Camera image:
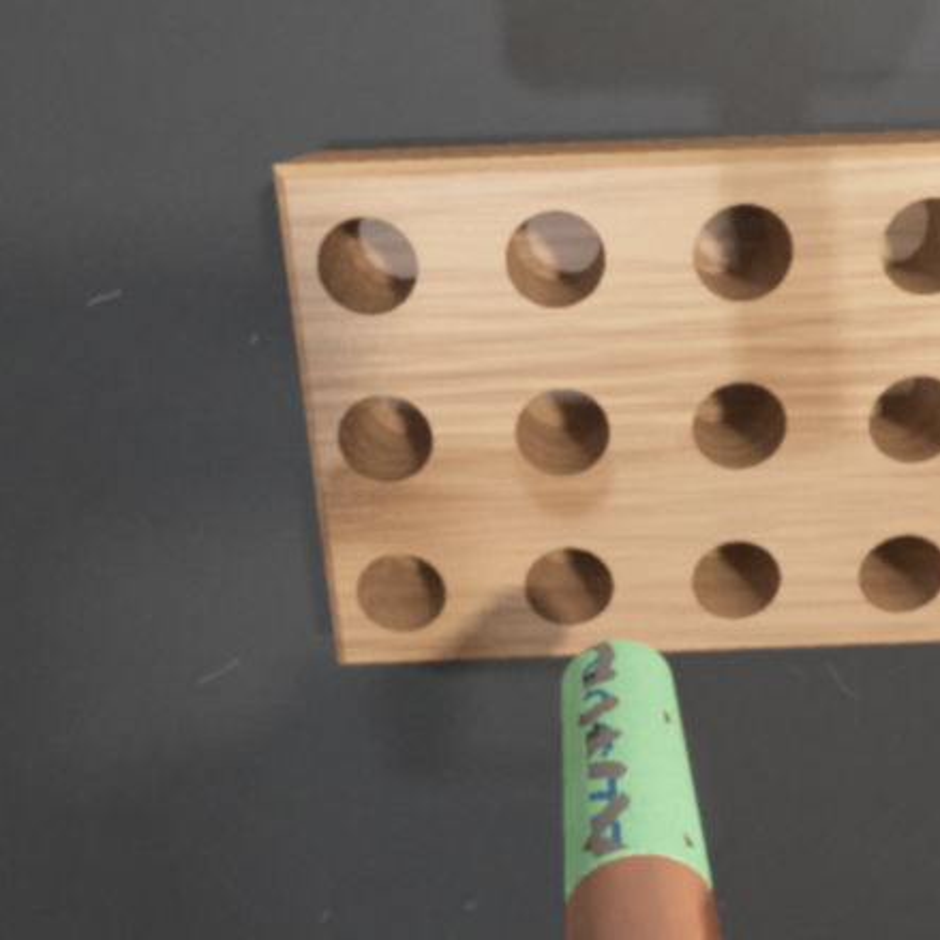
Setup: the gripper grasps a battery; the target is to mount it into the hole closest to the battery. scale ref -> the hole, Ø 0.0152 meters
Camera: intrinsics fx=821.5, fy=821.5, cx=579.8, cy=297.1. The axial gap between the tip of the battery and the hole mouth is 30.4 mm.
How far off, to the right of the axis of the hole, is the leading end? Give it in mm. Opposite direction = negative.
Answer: 6
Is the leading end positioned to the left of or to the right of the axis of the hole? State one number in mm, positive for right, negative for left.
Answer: 6
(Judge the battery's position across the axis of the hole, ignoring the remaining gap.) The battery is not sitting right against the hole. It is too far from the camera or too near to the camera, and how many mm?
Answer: Too near to the camera, by 6 mm.
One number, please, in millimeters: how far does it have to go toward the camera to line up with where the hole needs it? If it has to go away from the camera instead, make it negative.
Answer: -6 mm
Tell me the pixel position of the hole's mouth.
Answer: (569, 587)
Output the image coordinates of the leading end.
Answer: (616, 683)
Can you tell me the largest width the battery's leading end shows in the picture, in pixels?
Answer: 109
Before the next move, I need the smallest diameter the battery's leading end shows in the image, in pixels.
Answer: 89
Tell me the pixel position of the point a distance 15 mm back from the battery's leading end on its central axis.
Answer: (627, 782)
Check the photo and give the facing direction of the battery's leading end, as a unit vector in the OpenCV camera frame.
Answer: [-0.04, -0.30, 0.95]
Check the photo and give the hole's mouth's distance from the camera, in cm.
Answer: 14.6 cm
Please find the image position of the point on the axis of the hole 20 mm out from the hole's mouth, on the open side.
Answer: (569, 670)
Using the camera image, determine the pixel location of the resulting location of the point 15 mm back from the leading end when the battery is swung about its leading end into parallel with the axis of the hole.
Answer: (624, 779)
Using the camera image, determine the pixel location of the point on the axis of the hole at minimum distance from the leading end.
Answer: (569, 725)
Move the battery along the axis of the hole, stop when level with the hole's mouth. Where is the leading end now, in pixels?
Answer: (606, 552)
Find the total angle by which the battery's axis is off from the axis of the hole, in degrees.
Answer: 2.1
